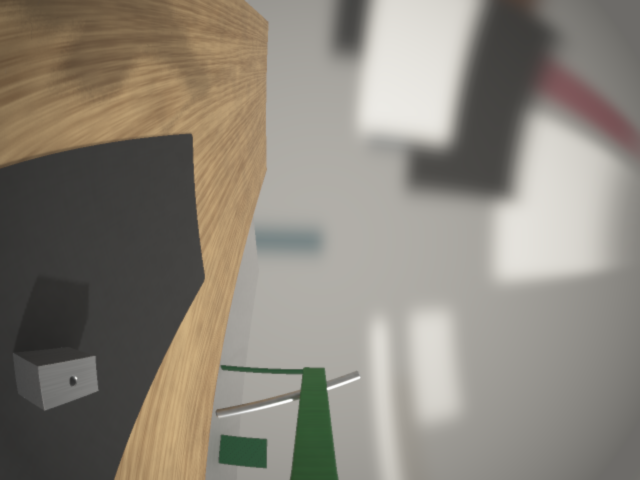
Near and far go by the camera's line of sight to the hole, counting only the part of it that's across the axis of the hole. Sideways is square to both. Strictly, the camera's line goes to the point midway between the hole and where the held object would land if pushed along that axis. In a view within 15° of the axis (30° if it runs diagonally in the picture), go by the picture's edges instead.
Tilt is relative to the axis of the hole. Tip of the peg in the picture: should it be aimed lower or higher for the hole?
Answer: higher

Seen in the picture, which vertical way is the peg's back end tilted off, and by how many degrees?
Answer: Up, 18°

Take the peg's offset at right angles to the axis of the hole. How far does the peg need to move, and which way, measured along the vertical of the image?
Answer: 3 mm toward the bottom

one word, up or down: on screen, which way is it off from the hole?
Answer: up

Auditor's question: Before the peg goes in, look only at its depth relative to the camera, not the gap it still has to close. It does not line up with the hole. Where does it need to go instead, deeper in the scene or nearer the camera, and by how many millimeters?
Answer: Nearer the camera, 3 mm

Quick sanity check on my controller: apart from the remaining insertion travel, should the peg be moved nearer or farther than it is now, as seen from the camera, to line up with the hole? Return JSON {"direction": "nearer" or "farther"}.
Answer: {"direction": "nearer"}
